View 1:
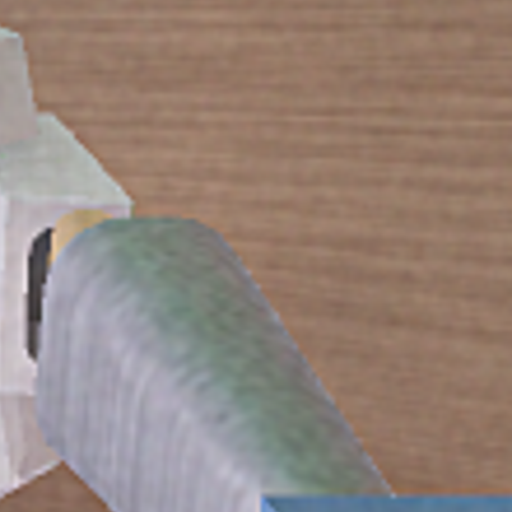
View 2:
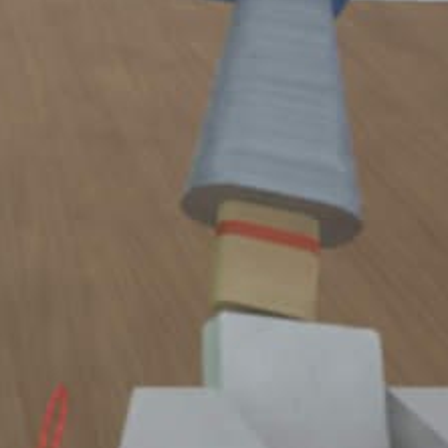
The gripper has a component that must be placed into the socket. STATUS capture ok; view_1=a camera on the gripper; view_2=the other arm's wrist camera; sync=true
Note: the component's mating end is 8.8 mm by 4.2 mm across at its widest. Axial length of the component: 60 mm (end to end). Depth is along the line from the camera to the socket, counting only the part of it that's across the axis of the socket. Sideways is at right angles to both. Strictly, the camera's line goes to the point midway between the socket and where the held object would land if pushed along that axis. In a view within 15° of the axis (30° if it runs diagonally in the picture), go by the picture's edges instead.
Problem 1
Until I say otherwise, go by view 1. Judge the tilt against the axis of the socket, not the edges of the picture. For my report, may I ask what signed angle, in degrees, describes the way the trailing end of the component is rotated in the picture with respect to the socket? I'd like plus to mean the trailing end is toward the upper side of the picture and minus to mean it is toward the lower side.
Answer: -8°
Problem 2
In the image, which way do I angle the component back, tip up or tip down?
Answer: Tip down
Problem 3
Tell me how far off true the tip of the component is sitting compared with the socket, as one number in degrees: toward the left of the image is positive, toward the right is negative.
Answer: 8°
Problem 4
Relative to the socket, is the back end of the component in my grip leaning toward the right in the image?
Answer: Yes
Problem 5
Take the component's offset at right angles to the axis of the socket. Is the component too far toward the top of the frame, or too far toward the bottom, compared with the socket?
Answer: Too far toward the top
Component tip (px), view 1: [80, 273]
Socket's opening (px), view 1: [63, 298]
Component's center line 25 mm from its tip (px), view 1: [242, 476]
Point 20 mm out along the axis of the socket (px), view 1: [132, 405]
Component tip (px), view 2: [260, 316]
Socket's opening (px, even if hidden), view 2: [285, 326]
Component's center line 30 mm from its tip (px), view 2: [278, 49]
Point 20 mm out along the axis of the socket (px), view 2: [273, 120]
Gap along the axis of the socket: 0.8 mm
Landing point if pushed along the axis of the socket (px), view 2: [261, 324]
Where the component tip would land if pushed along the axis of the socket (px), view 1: [78, 270]
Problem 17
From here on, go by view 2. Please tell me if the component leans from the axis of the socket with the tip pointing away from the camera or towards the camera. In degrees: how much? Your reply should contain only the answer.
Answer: Towards, 10°
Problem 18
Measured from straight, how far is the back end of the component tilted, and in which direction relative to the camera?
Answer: 10°, away from the camera
